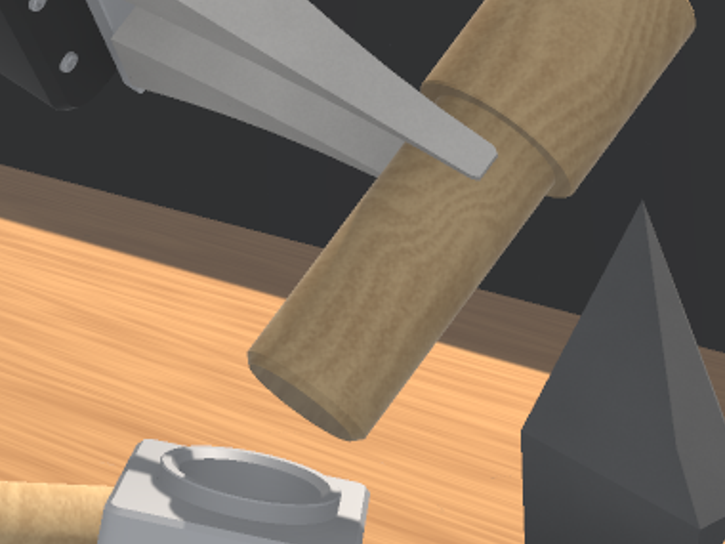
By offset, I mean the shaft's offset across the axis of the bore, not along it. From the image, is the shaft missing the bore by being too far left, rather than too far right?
No

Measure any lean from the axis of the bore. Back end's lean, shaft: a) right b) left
a

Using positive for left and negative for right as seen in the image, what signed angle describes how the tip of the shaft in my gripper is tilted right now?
25°

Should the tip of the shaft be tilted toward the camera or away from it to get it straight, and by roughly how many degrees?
Away from the camera, 23°

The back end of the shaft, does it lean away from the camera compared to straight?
Yes

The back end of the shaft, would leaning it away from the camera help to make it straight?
No
